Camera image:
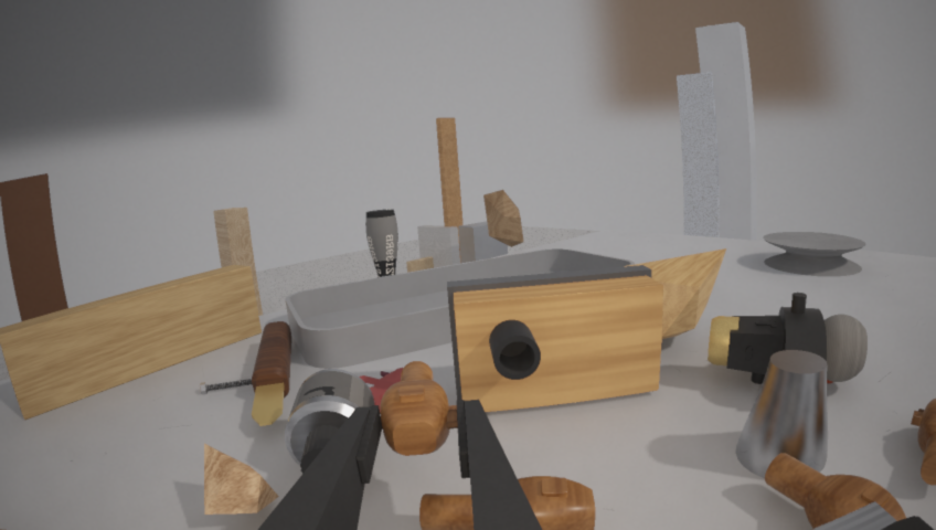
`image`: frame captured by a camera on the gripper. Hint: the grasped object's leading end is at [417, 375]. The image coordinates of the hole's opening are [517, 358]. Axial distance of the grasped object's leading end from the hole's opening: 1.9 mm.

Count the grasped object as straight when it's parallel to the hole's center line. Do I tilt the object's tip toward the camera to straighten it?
Yes.
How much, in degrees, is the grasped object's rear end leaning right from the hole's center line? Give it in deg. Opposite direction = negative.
3
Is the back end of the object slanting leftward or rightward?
It slants rightward.
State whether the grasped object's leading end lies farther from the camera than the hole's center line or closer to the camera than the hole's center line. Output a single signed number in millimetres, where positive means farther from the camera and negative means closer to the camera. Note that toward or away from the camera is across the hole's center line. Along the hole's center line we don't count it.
1
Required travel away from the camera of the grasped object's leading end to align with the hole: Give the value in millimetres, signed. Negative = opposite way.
-1
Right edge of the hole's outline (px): [534, 356]
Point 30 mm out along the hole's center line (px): [534, 404]
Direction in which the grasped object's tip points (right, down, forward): [-0.08, -0.15, 0.99]
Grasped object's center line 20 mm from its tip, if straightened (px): [412, 406]
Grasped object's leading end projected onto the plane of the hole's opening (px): [417, 372]
